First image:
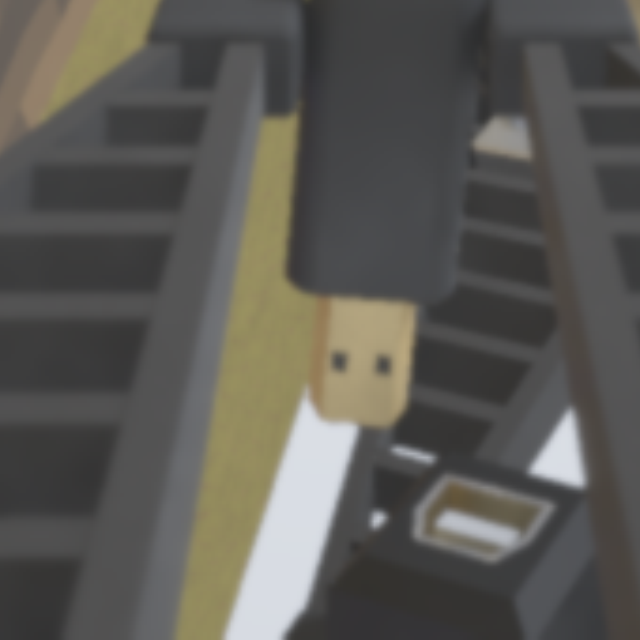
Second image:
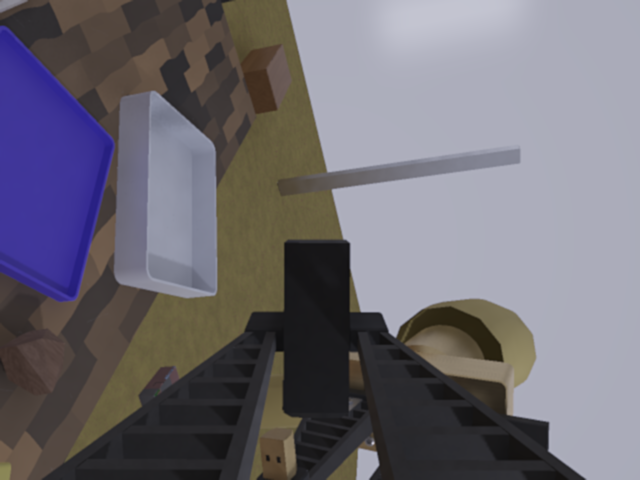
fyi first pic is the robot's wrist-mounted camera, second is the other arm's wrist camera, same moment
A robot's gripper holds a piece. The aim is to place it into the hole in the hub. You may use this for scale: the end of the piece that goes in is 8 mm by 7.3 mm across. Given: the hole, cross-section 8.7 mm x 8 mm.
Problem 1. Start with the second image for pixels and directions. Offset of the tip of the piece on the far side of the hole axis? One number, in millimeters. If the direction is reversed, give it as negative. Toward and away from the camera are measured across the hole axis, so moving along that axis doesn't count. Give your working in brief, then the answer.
The second image: tip at (277, 433), hole at (315, 406)
The first image: tip at (356, 400), hole at (477, 519)
Let g be the gap along the axis, d the offset away from the second image's camera, and s the offset to the right in the second image
s ≈ -10.6 mm
In the second image it looks 7.3 mm out along the axis: 0.93 g - 0.36 d - 0.01 s = 7.3
In the first image it looks -10.0 mm across the axis (right is positive): -0.44 d + 0.9 s = -10.0
Solving: g = 8.1 mm, d = 1.0 mm
=> 1.0
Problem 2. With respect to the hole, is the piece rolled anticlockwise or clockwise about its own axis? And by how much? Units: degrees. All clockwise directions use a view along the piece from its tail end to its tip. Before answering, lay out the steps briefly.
Across its tip, its midline runs from (266, 431) to (290, 434)
Matched to the hole, that would run from (263, 434) to (291, 432)
So it's rolled about 27° anticlockwise
=> anticlockwise, 27°
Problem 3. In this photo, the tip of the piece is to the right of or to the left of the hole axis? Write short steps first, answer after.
Tip at (277, 433), hole at (315, 406)
Gap along the axis ≈ 8.2 mm
Pushed straight in, it lands at (278, 405)
Its miss has a component of 37.3 px to the left
Scale that way ≈ 3.53 px/mm
Offset = 37.3 / 3.53 = 10.6 mm
=> left
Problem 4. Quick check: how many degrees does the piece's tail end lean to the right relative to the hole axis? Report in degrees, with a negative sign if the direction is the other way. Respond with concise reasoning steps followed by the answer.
Tip at (277, 433)
10 mm back along its center line: (281, 467)
If it were straight, that would be at (277, 467)
The difference has a component of 3.6 px to the right
At about 3.5 px/mm, that's 3.6 / 3.5 = 1.0 mm
Its tail end leans asin(1.0 / 10) = 6° that way, so its tip points to the left
=> 6
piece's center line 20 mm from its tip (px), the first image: (378, 177)
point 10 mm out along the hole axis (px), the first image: (478, 405)
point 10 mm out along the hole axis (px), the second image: (315, 441)
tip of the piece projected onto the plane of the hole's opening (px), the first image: (356, 490)
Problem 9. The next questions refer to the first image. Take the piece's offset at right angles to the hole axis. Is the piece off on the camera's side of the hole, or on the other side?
the other side
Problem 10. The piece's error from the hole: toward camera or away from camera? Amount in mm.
Away from camera, 3.9 mm.
